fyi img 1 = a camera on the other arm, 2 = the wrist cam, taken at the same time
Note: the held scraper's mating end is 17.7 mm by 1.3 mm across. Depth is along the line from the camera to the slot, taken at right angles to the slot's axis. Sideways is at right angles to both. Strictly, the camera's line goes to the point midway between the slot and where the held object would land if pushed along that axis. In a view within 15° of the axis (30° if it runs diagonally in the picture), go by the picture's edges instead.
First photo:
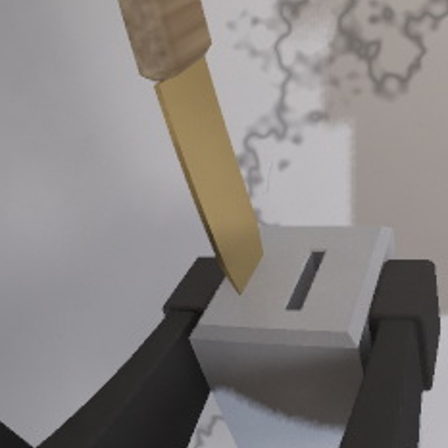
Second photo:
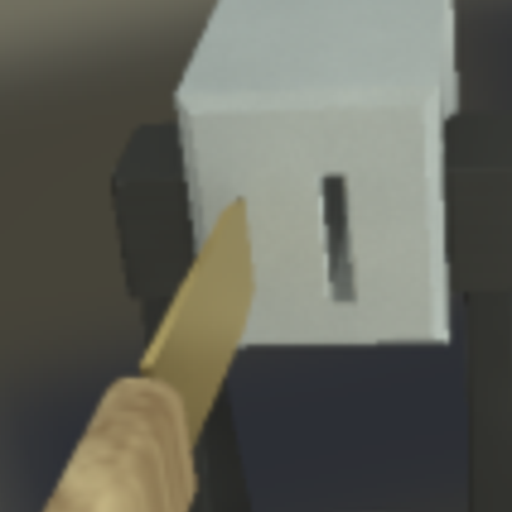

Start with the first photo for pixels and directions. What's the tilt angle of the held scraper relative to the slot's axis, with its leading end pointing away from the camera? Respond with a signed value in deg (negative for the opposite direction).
-3
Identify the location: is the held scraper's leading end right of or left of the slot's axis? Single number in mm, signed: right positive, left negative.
-10.7
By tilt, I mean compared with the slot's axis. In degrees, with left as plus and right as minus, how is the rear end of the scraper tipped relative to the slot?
+5°
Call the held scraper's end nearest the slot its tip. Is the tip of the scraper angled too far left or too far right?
Too far right
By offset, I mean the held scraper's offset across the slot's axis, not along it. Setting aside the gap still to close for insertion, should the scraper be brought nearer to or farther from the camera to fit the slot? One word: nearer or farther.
nearer
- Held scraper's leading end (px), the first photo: x=251, y=273
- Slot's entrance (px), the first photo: x=305, y=277
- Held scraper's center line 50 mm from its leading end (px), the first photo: x=172, y=41
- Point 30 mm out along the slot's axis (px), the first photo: x=276, y=142
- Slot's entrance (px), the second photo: x=337, y=241
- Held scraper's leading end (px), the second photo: x=247, y=242
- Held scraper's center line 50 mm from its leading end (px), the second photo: x=144, y=458
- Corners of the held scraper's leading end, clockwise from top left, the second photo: x=240, y=196, x=244, y=196, x=255, y=287, x=250, y=287
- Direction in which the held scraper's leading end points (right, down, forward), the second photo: [0.16, -0.63, 0.76]
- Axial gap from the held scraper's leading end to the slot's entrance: 0.4 mm
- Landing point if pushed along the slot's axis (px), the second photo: x=248, y=241
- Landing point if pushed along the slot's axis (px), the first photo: x=252, y=275
